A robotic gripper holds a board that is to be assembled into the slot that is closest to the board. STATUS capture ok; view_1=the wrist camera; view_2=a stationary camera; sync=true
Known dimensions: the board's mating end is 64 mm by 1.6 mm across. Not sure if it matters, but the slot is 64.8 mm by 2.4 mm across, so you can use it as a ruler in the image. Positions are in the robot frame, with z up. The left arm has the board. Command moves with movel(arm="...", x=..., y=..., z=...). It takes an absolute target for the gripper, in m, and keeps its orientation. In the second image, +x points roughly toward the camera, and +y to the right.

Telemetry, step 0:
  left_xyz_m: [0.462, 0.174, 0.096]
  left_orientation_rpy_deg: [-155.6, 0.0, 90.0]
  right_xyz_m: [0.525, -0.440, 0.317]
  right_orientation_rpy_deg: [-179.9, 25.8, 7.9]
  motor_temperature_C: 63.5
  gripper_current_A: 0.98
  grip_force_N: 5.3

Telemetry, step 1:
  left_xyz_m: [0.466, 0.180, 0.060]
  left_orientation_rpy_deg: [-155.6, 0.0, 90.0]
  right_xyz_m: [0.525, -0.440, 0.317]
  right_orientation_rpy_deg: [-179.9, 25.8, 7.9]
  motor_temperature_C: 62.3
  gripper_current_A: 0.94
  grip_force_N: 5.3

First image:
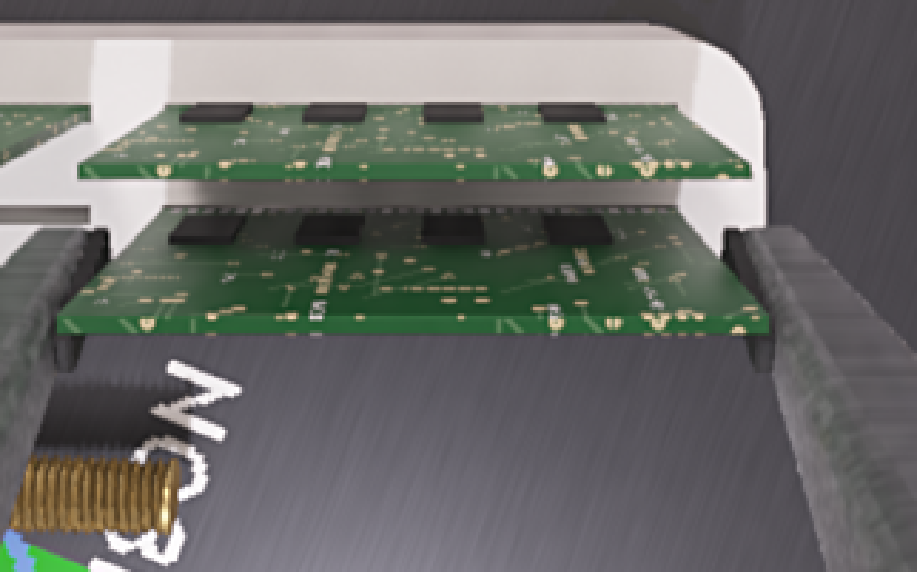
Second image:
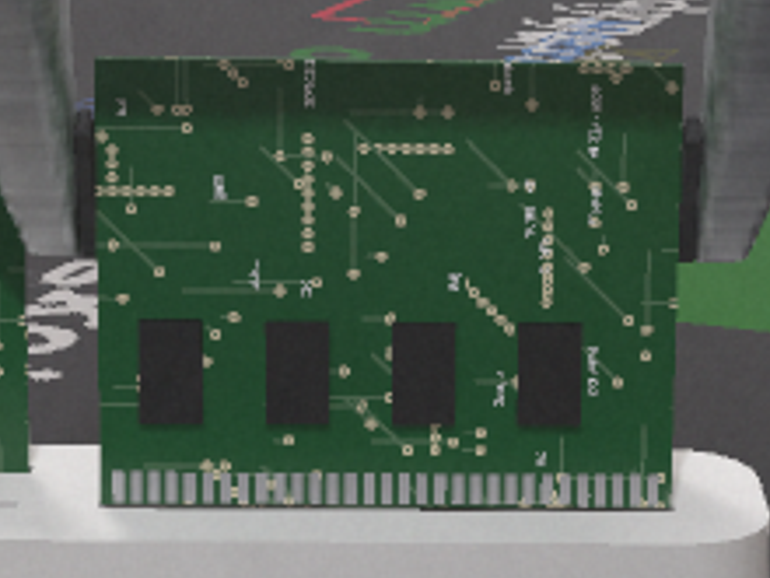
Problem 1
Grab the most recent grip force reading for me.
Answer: 5.3 N
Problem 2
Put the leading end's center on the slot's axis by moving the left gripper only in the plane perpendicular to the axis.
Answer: movel(arm="left", x=0.466, y=0.180, z=0.060)
